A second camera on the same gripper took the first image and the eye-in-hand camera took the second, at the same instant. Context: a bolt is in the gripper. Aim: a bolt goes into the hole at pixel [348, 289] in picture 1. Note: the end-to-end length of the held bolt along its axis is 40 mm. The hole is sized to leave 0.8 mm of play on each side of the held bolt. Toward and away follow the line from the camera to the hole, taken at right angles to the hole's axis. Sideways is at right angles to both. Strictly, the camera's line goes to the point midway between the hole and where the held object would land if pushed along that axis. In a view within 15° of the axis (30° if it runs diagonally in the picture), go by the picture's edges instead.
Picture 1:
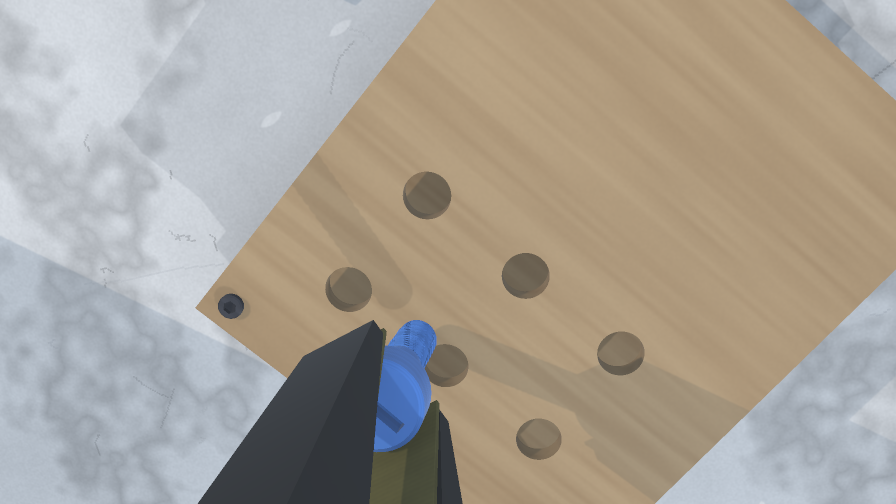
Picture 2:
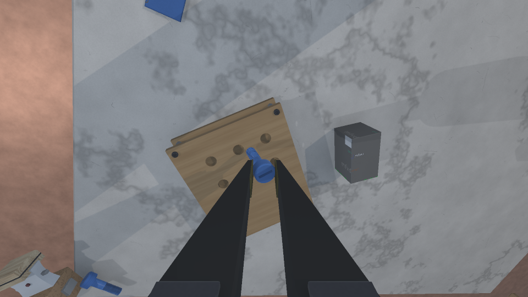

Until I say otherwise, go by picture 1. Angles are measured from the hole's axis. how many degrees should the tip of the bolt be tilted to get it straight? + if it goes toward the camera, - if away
+4°
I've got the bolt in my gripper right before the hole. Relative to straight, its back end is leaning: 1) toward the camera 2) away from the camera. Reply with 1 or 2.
1
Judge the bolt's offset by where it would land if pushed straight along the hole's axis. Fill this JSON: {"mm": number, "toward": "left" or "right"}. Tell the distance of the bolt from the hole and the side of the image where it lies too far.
{"mm": 16.4, "toward": "right"}
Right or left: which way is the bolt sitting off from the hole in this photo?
right
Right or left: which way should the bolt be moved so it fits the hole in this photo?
left
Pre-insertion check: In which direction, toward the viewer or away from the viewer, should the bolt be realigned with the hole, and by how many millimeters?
Toward the viewer, 1.9 mm
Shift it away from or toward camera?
Toward
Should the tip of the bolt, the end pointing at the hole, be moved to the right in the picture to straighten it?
No
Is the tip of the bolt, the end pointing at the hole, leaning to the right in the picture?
Yes
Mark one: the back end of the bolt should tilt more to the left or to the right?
right
